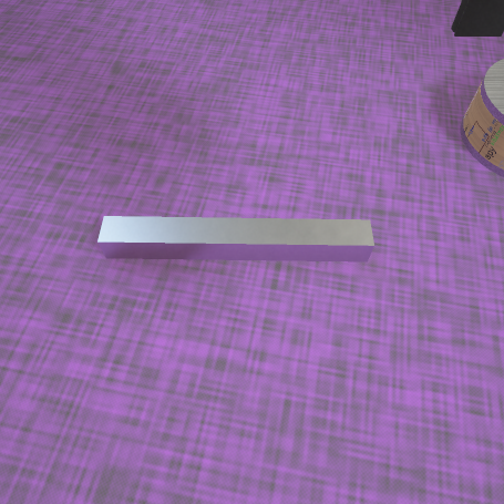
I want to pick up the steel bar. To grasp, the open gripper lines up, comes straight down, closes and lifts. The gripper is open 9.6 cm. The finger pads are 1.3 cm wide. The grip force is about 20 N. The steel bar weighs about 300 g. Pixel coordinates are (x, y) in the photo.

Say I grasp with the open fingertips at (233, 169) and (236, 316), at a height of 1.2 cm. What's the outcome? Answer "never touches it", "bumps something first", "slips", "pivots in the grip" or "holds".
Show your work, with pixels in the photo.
Way in: clear.
The fingers overlap it by 0.3 cm from their tips.
Width at the pads: 1.7 cm
Once gripped, the pads press on it head-on.
Weight: about 300 g
Center of mass: (237, 239), 0.1 cm horizontally from the middle of where it's gripped
The pads can hold that.
Answer: holds
